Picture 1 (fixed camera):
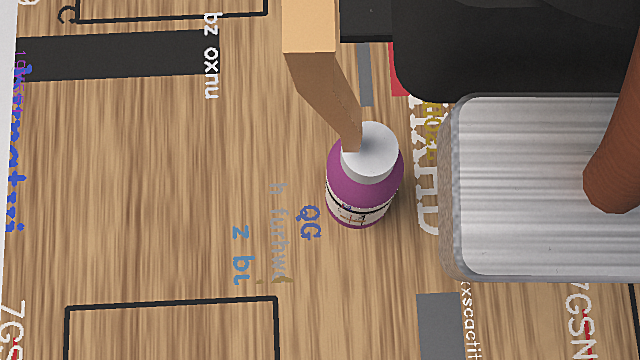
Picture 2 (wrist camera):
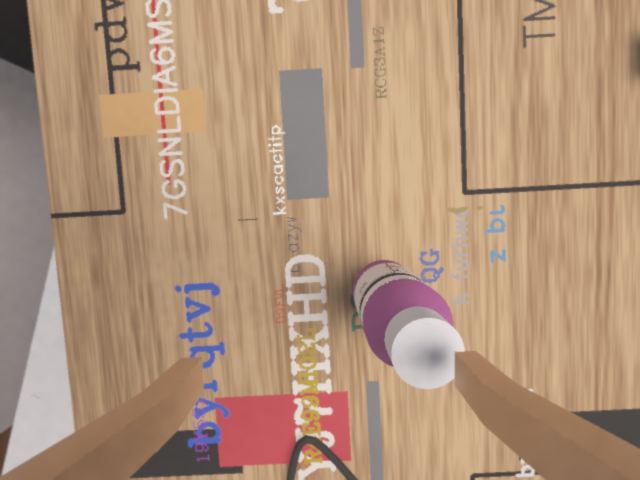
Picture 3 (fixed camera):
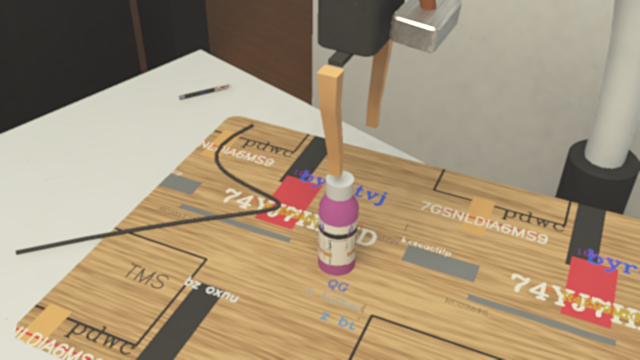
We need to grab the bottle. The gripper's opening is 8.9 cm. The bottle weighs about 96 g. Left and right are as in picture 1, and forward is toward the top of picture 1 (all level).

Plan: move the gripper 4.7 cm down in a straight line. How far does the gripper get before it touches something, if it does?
About 1.3 cm
